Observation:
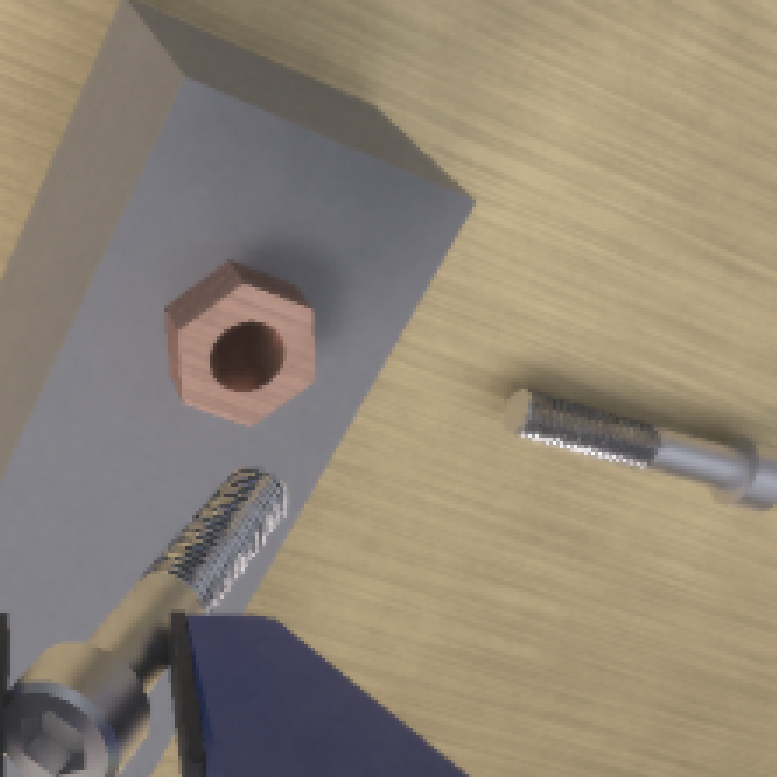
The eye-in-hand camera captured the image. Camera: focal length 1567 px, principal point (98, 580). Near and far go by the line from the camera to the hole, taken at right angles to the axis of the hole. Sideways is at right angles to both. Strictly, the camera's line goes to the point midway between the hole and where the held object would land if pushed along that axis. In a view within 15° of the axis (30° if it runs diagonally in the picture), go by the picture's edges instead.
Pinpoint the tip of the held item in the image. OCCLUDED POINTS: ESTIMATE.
(257, 494)
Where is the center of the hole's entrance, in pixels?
(247, 356)
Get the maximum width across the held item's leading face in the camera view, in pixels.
67 px
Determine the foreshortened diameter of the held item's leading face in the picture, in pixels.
57 px
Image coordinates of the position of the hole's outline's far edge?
(263, 386)
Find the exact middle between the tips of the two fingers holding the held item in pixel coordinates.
(89, 636)
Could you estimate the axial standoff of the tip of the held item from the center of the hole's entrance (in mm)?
18.9 mm
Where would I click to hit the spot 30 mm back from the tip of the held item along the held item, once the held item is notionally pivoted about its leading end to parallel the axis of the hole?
(362, 705)
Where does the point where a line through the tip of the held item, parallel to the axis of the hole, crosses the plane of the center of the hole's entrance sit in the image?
(209, 397)
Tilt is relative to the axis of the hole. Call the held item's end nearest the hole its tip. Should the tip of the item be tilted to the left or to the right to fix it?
The tip should be tilted to the left.
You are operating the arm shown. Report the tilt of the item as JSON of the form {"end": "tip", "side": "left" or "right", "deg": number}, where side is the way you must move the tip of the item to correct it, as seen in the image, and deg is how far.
{"end": "tip", "side": "left", "deg": 29}
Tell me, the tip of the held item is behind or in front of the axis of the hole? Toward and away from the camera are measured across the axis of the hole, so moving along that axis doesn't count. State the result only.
behind
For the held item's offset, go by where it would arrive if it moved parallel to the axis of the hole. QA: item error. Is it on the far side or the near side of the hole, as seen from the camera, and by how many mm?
Far side, 1.9 mm
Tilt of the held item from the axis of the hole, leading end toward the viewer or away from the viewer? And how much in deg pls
away, 20°
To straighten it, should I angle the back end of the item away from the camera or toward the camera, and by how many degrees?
Away from the camera, 20 degrees
